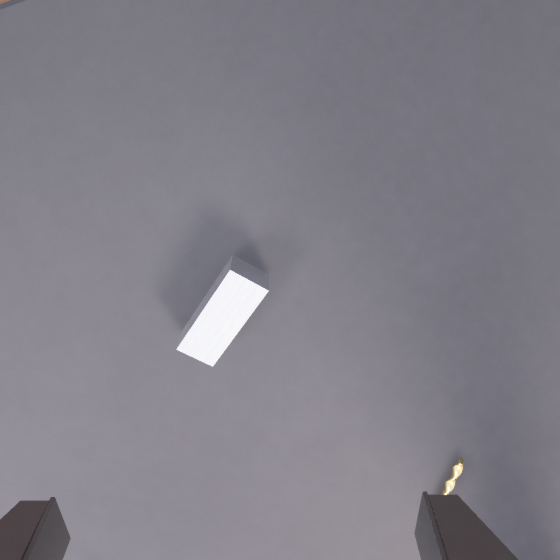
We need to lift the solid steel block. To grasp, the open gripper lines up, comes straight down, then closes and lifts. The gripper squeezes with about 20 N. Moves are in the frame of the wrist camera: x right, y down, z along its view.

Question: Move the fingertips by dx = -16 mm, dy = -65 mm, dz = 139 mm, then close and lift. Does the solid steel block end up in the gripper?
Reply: No.

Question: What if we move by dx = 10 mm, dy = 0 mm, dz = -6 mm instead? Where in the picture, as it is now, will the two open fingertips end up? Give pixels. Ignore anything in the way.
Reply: (100, 532) and (477, 527)

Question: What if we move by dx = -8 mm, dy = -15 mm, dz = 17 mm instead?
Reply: (63, 425) and (368, 421)

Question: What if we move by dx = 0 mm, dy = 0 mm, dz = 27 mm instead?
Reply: (107, 469) and (390, 465)

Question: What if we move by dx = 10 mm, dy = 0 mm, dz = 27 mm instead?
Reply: (144, 469) and (426, 465)

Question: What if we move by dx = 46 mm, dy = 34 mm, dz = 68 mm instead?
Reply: (276, 522) and (494, 519)
